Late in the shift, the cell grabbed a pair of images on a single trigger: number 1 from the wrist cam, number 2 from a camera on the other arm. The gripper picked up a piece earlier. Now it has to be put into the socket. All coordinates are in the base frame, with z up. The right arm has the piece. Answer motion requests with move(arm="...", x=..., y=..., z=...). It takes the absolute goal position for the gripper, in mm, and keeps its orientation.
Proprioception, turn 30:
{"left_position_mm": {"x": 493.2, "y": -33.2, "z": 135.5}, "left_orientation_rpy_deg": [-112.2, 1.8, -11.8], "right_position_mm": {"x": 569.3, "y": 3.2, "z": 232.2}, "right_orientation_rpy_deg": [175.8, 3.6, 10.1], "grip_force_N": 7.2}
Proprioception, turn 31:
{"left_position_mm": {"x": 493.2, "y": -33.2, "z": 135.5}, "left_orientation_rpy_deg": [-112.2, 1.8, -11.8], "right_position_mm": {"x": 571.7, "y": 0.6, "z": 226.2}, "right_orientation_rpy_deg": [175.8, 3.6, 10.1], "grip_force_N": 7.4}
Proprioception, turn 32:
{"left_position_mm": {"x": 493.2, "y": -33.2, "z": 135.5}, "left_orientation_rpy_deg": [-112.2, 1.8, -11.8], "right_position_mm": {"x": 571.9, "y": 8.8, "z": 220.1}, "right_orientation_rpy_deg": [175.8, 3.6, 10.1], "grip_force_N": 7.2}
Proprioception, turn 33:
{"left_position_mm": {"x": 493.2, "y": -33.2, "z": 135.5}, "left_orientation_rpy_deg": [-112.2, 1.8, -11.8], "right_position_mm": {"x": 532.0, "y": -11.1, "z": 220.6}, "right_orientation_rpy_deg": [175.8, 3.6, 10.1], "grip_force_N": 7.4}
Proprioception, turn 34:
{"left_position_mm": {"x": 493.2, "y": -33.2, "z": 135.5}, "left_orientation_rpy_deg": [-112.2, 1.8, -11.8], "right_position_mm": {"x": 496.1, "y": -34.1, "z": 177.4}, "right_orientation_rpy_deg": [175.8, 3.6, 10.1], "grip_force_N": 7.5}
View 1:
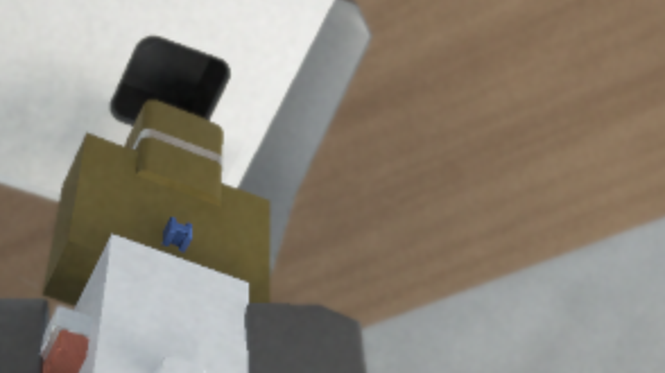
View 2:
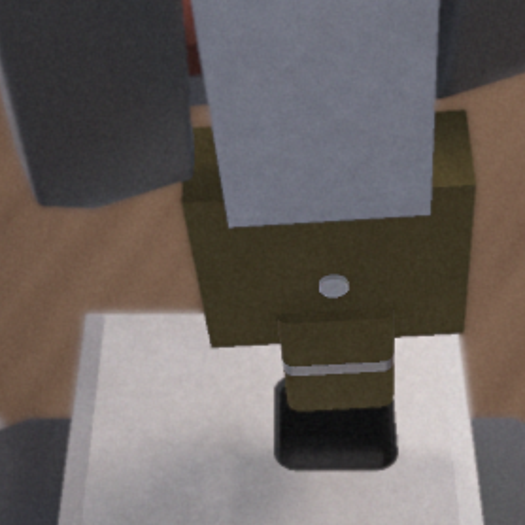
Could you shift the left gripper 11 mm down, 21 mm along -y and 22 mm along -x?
move(arm="left", x=471.2, y=-54.2, z=124.5)
